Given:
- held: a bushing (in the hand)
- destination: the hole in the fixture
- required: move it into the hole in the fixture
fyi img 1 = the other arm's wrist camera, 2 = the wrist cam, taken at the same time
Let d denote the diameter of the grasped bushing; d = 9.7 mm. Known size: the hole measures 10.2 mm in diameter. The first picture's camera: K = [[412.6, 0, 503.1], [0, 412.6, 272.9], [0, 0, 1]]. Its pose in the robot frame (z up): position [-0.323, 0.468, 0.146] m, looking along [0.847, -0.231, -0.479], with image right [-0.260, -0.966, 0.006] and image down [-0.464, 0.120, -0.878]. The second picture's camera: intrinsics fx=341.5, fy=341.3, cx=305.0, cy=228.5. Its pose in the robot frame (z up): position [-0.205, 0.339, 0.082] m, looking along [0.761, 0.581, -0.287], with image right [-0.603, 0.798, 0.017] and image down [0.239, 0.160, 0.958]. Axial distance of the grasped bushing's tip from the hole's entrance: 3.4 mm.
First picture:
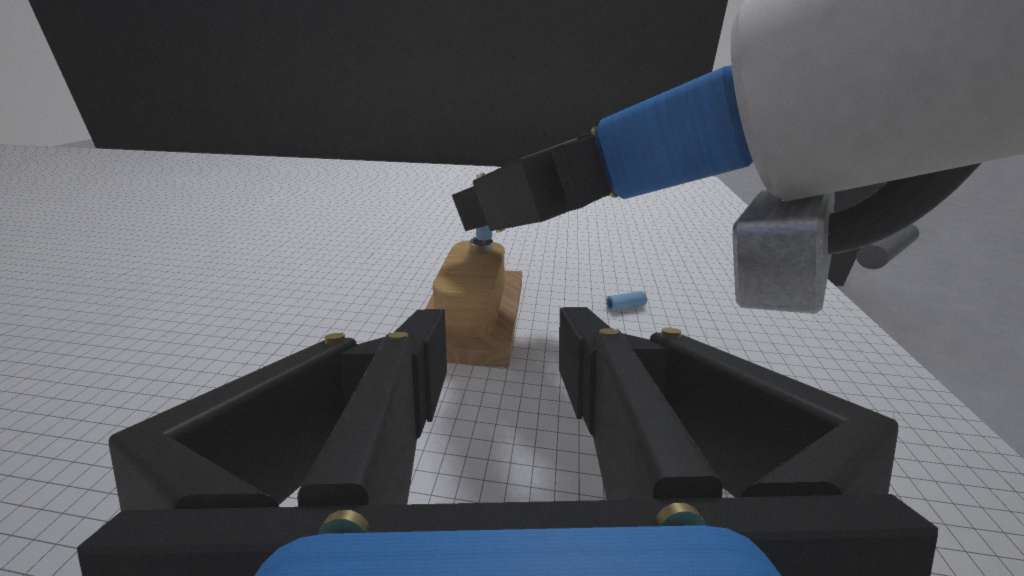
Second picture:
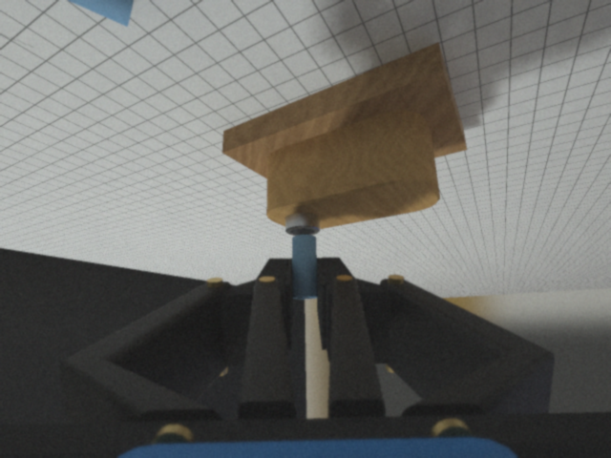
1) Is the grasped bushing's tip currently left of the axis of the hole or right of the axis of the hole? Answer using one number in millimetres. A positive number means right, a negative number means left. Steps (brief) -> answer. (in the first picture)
Tip at (484,237), hole at (481,240)
Gap along the axis ≈ 3.4 mm
Pushed straight in, it lands at (484,242)
Its miss has a component of 2.9 px right
Scale that way ≈ 1.65 px/mm
Offset = 2.9 / 1.65 = 1.8 mm
So: +1.8
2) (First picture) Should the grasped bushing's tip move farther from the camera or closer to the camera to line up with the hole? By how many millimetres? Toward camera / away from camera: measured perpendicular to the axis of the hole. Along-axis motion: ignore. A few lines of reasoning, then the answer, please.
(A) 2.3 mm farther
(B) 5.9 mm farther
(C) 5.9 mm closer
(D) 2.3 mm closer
The first picture: tip at (484,237), hole at (481,240)
The second picture: tip at (304,237), hole at (302,231)
Let g be the gap along the axis, d the offset away from the first picture's camera, and s the offset to the right in the first picture
s ≈ 1.8 mm
In the first picture it looks 2.2 mm out along the axis: 0.91 g + 0.41 d = 2.2
In the second picture it looks 0.5 mm across the axis (right is positive): -0.75 d - 0.66 s = 0.5
Solving: g = 3.4 mm, d = -2.3 mm
So: A
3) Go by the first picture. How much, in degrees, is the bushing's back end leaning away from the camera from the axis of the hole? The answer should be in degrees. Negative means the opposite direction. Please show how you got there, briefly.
If it were straight, the bushing would be seen about 66° from end-on
It's seen about 66° from end-on
Its back end leans 66 - 66 = 0°
So: 0
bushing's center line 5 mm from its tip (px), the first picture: (484,229)
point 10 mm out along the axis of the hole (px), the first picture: (481,225)
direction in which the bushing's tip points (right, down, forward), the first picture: [-0.01, 0.88, 0.48]
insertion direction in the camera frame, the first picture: [-0.01, 0.88, 0.48]
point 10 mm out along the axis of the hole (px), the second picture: (303,255)
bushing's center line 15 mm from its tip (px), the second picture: (304,275)
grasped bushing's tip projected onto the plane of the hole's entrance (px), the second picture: (303,229)
